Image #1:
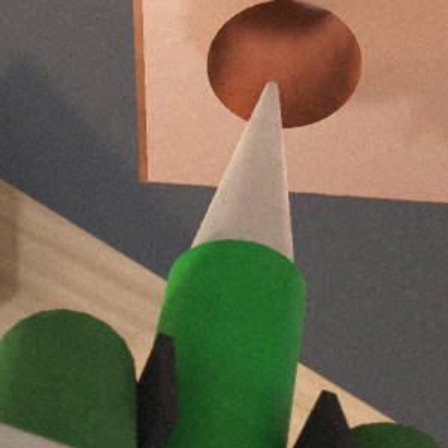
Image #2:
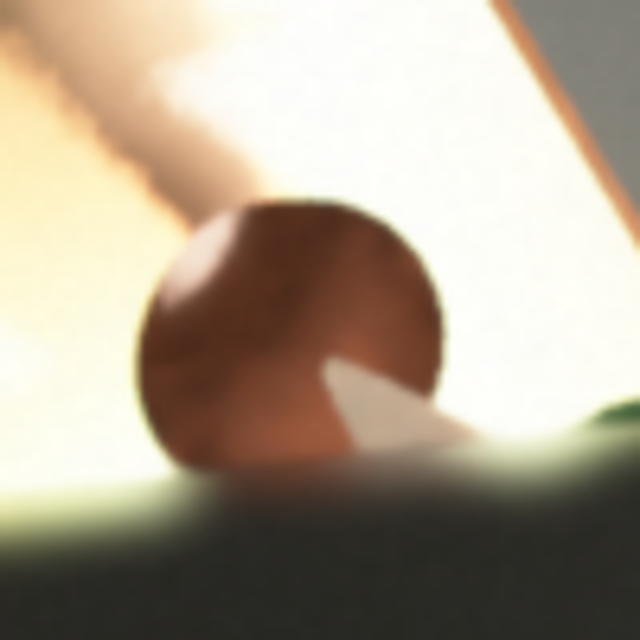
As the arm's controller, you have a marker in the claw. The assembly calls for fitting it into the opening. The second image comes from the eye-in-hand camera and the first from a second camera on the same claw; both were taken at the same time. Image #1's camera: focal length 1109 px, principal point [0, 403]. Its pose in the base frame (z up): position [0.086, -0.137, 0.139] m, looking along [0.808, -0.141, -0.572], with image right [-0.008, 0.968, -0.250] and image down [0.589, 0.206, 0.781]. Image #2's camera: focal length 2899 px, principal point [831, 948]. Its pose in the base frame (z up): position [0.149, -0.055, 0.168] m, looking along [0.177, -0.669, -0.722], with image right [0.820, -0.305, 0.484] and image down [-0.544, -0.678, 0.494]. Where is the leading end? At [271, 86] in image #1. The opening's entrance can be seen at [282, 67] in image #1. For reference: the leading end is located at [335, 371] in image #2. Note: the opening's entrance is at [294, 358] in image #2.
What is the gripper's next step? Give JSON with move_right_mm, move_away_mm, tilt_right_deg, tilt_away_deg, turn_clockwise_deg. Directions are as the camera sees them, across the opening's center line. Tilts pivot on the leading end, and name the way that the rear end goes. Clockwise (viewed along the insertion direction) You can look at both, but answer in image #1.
{"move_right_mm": 0.9, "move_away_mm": -1.3, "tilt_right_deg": 0, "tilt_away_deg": 0, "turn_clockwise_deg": 0}
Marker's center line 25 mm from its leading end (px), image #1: [246, 227]
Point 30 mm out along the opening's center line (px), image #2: [513, 575]
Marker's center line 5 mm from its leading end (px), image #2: [368, 404]
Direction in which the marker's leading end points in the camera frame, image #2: [-0.48, -0.49, 0.72]
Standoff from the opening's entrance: 2 mm
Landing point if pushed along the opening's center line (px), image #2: [321, 357]
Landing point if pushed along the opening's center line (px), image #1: [273, 75]
